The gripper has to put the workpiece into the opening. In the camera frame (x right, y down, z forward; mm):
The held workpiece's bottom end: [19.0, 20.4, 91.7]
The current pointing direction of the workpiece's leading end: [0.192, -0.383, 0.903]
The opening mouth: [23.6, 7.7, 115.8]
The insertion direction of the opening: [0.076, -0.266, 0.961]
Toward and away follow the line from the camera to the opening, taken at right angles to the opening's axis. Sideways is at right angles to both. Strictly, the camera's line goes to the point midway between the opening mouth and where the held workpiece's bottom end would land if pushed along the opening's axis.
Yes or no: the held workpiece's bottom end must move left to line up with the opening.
no
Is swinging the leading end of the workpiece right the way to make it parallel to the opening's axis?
no
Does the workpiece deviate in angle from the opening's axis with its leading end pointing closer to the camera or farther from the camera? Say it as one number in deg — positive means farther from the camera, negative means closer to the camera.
-5
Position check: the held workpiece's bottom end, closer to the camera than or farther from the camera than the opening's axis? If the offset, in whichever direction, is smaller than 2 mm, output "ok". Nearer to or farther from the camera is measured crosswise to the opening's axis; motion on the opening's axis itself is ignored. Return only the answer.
farther
